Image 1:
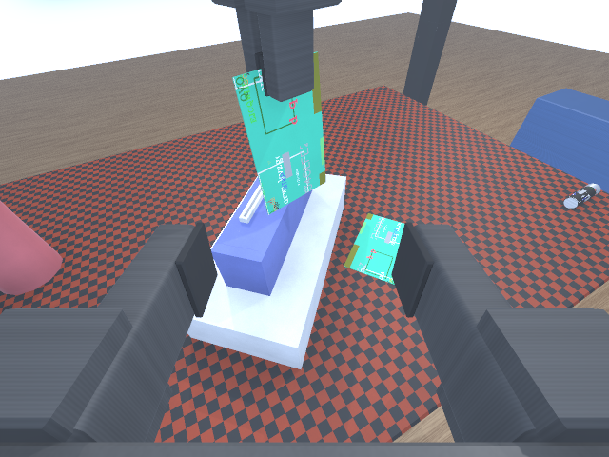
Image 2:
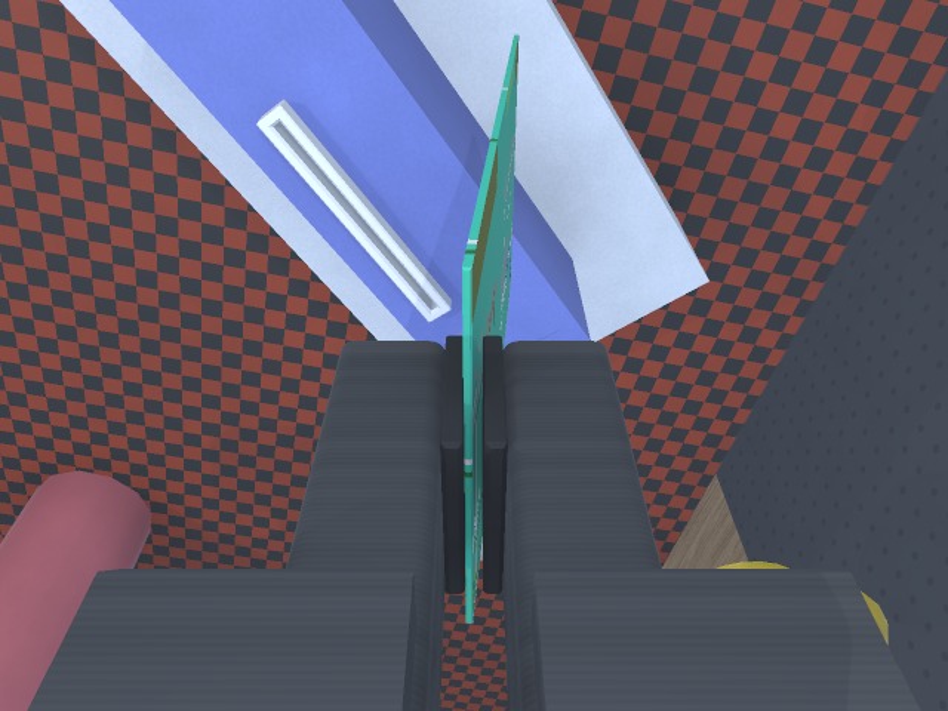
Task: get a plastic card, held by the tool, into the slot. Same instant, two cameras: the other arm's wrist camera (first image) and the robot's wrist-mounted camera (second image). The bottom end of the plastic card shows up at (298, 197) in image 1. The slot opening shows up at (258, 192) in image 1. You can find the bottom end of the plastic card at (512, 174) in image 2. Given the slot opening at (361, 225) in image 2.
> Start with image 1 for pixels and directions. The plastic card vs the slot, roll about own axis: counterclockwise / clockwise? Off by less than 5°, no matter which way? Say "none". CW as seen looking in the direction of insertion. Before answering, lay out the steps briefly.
Across its tip, its midline runs from (269, 214) to (324, 182)
Matched to the slot, that would run from (287, 220) to (307, 178)
So it's rolled about 35° clockwise
Answer: Clockwise

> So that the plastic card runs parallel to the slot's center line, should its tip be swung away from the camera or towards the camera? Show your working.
If it were straight, the plastic card would be seen about 50° from end-on
It's seen about 54° from end-on
Its back end leans 54 - 50 = 4° away from the camera, so its tip points towards the camera
Answer: Away

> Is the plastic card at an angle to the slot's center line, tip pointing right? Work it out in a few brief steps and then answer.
Tip at (298, 197)
50 mm back along its center line: (288, 131)
If it were straight, that would be at (294, 133)
The difference has a component of 4.8 px left
At about 1.66 px/mm, that's 4.8 / 1.66 = 2.9 mm
Its back end leans asin(2.9 / 50) = 3° that way, so its tip points right
Answer: Yes

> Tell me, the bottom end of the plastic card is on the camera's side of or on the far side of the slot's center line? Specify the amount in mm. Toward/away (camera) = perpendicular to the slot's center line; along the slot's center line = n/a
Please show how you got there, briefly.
Image 1: tip at (298, 197), slot at (258, 192)
Image 2: tip at (512, 174), slot at (361, 225)
Let g be the gap along the axis, d the offset away from image 1's camera, and s the offset to the right in image 1
s ≈ 29.6 mm
In image 1 it looks -8.8 mm out along the axis: 0.78 g + 0.62 d - 0.05 s = -8.8
In image 2 it looks 26.4 mm across the axis (right is positive): -0.98 d + 0.2 s = 26.4
Solving: g = 7.2 mm, d = -20.9 mm
Answer: Camera's side, 20.9 mm

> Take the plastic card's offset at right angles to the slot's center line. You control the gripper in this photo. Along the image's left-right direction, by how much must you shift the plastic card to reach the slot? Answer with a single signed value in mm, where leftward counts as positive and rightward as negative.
+29.6 mm
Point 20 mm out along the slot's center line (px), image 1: (254, 171)
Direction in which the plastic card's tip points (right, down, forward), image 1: [0.11, 0.73, 0.68]
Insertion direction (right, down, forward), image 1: [0.04, 0.68, 0.73]
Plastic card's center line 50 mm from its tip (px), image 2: (493, 306)
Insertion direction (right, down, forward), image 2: [0.00, -0.59, 0.81]
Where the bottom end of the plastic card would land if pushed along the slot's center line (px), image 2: (510, 161)
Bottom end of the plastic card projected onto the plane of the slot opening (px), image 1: (299, 204)
